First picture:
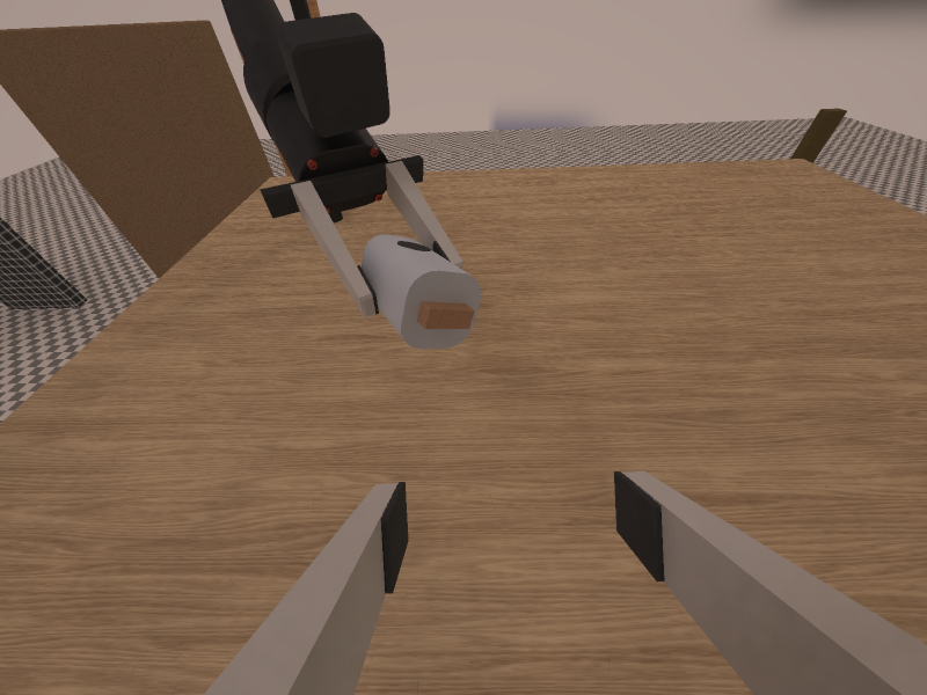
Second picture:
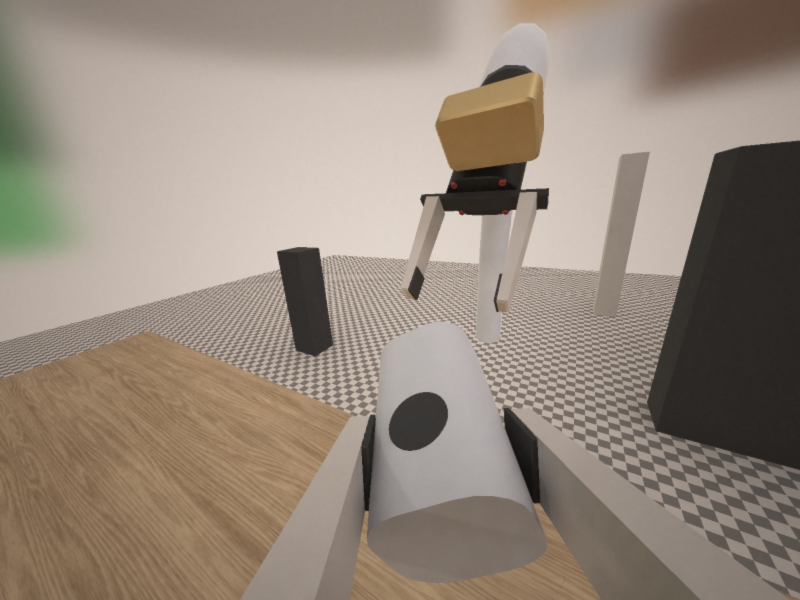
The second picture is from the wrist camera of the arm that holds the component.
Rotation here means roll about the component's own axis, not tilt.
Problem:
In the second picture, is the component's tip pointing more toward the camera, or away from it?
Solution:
away
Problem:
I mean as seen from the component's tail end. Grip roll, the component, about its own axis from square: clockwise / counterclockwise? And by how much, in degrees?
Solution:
24.3° counterclockwise
